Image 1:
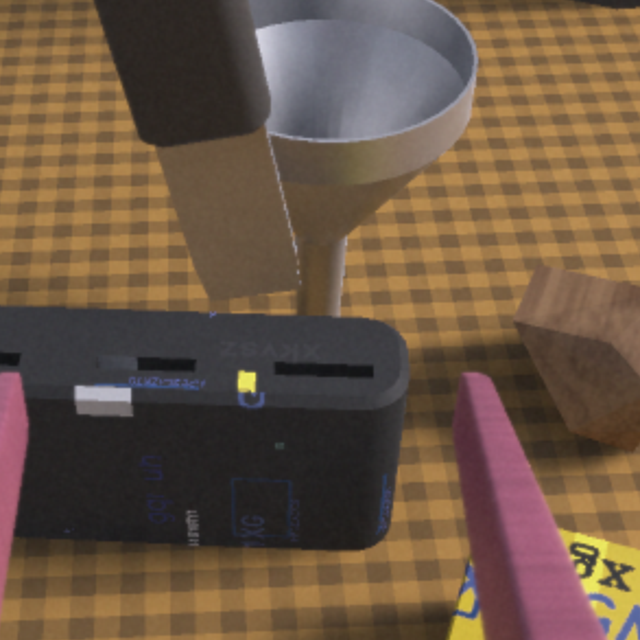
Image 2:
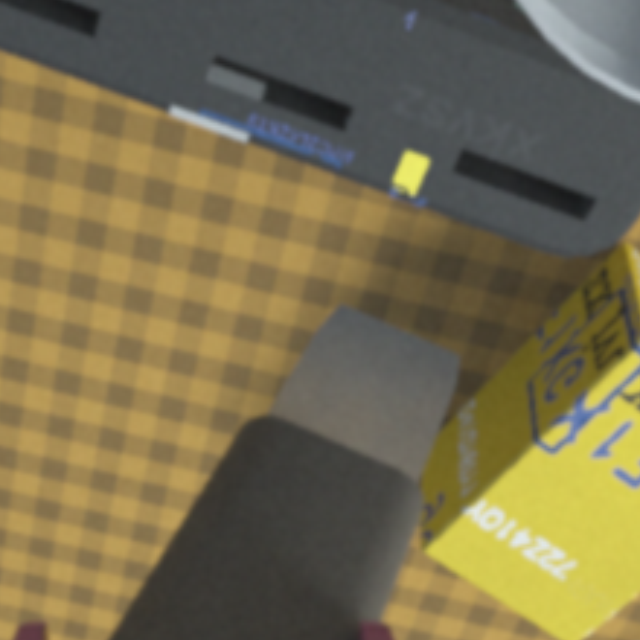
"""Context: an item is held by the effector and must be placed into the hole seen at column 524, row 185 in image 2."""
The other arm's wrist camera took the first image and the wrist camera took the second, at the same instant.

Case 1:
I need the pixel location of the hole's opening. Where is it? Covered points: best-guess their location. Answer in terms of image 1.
(323, 370)
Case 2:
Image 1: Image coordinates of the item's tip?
(255, 294)
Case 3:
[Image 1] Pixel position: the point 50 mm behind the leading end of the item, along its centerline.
(182, 36)
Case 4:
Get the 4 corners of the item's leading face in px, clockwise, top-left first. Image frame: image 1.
(210, 298), (300, 287), (300, 289), (210, 301)
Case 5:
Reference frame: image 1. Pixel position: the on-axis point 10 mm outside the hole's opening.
(325, 332)
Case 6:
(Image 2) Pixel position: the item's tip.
(399, 331)
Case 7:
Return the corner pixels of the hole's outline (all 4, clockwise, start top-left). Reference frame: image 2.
(462, 147), (597, 198), (584, 222), (451, 172)
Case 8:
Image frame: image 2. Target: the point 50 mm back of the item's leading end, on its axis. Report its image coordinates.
(286, 561)
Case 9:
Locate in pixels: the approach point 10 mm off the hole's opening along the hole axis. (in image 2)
(528, 217)
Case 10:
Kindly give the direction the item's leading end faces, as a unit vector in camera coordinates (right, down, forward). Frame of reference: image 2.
[0.31, -0.59, 0.74]
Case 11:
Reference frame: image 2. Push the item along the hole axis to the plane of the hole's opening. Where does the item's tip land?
(404, 226)
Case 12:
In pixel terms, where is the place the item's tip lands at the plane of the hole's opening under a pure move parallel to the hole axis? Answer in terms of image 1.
(256, 410)
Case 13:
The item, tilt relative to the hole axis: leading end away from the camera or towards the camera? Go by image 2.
away
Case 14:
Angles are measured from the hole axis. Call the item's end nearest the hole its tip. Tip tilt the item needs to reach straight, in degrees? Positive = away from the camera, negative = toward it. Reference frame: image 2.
-4°
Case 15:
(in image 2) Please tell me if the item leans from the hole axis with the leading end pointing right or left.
right
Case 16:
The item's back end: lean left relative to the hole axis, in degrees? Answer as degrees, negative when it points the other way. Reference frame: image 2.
10
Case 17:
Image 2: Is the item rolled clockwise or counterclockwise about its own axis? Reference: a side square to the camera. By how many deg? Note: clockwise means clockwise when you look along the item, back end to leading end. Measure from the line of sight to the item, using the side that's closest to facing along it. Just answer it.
counterclockwise, 2°
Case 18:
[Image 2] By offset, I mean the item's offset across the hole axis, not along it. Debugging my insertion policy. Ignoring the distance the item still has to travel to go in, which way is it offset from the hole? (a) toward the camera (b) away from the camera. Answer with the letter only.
b
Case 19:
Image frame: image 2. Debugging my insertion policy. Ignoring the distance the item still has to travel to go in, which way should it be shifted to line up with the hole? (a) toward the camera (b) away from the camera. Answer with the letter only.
a
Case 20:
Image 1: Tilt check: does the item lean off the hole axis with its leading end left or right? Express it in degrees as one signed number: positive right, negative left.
11
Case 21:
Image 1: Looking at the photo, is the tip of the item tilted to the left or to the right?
To the right.
